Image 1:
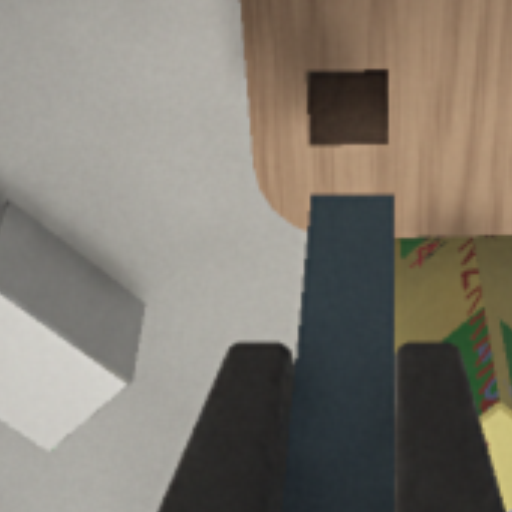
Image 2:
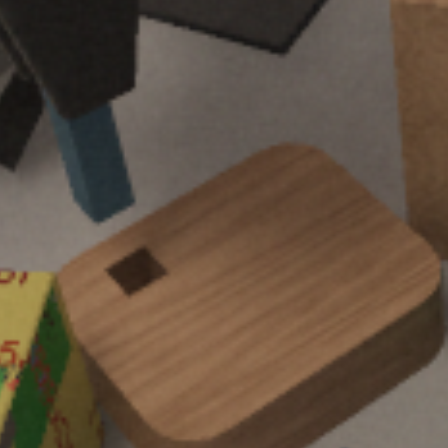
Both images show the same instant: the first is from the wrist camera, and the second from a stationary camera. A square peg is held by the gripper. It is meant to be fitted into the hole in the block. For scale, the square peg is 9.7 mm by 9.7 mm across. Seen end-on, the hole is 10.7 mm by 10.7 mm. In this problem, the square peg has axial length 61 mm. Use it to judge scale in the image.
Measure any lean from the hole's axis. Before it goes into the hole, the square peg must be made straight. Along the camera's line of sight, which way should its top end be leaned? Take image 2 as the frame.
Toward the camera
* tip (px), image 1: (353, 230)
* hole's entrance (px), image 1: (348, 108)
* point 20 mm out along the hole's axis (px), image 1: (351, 186)
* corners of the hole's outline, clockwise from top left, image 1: (305, 71), (388, 69), (388, 144), (309, 146)
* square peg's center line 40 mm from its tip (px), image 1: (344, 450)
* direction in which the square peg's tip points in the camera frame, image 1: [0.00, -0.65, 0.76]
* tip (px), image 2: (105, 202)
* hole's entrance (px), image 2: (136, 271)
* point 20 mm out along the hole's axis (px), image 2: (121, 211)
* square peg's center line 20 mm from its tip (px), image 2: (86, 133)
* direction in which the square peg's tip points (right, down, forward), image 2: [0.09, 0.77, 0.63]
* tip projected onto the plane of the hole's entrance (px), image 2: (125, 277)
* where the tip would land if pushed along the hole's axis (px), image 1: (348, 129)
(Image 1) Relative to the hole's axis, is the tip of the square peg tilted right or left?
right
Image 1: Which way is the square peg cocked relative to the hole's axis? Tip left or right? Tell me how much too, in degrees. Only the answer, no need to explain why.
right, 2.5°
